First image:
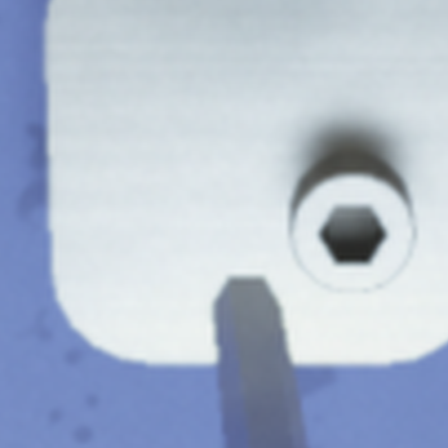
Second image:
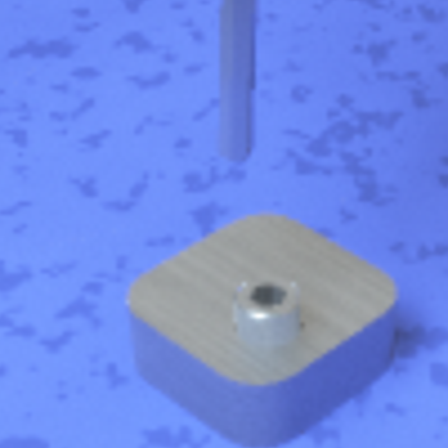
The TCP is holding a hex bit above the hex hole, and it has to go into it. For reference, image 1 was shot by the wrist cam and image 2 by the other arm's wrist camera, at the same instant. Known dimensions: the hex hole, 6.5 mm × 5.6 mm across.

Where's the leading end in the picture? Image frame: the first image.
(245, 302)

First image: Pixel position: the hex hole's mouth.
(352, 234)

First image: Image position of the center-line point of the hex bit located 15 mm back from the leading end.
(255, 368)

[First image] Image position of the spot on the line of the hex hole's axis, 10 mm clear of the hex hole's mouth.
(355, 270)

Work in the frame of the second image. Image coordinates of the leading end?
(235, 153)

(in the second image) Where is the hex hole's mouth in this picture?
(268, 295)

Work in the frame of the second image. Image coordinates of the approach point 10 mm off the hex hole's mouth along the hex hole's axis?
(267, 247)

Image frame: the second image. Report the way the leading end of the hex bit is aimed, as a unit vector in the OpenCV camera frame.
[-0.08, 0.67, 0.74]

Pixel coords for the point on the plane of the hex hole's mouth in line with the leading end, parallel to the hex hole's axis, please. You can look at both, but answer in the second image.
(239, 268)

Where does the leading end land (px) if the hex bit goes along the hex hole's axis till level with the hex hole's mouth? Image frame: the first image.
(250, 216)

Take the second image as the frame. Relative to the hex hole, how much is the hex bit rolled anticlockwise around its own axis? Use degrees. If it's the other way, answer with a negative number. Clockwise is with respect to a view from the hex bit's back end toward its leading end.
0

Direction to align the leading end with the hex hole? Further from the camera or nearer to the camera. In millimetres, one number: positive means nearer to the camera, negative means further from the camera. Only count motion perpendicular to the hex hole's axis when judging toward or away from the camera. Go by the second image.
8

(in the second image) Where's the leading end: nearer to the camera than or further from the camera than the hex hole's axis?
further

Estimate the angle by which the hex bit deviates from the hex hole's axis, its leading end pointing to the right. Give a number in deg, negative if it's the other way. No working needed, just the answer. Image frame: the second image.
-3

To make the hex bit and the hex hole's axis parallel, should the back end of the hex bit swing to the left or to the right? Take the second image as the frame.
left

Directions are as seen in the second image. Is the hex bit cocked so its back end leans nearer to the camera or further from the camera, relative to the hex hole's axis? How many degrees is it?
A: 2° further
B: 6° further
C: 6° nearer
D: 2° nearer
D

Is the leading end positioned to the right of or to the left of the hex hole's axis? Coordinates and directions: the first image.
left

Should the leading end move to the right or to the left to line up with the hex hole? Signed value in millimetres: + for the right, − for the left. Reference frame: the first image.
9
